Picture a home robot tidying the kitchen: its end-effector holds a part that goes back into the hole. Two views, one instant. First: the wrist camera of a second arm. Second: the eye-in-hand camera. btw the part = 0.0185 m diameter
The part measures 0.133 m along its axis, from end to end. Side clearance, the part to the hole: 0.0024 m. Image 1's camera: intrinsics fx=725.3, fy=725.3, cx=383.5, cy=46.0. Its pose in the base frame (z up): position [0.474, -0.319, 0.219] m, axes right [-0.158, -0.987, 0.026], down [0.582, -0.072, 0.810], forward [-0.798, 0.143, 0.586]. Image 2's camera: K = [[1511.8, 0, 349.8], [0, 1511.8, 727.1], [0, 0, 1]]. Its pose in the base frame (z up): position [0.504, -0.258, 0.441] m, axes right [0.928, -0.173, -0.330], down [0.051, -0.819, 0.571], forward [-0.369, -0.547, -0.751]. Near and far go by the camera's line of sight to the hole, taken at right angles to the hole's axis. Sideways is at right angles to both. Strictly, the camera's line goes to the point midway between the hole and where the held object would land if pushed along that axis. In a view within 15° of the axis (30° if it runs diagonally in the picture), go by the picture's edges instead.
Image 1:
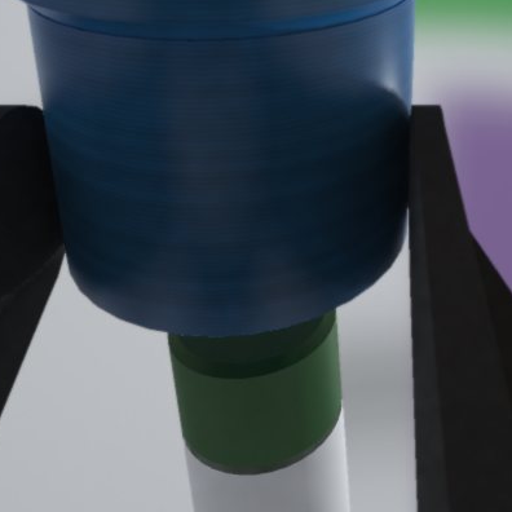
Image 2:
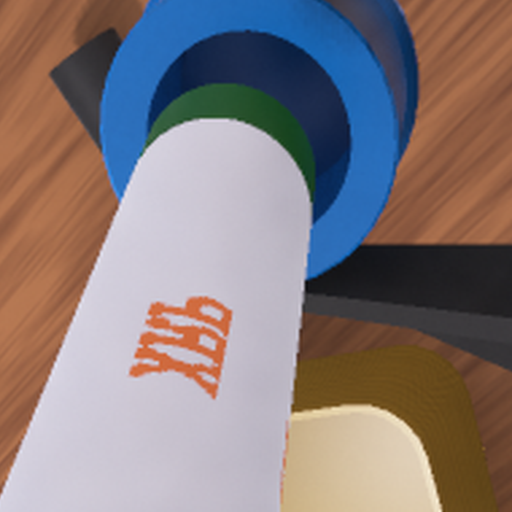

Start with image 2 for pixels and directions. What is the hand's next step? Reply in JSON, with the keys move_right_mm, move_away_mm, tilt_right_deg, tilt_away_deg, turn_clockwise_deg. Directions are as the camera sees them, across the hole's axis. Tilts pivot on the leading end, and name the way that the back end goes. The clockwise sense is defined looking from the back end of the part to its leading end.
{"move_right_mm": 0.4, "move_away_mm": -0.5, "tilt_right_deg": -4, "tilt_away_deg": -2, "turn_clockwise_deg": 0}
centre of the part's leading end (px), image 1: (252, 310)
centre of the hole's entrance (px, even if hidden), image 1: (244, 221)
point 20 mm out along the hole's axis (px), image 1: (252, 371)
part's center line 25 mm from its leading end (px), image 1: (271, 483)
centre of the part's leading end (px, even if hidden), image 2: (230, 171)
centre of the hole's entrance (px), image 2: (248, 141)
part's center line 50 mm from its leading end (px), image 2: (180, 367)
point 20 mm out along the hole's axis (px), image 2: (225, 189)
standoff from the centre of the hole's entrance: 11.9 mm
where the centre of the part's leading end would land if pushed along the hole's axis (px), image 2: (243, 143)
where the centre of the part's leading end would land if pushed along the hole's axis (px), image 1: (247, 218)
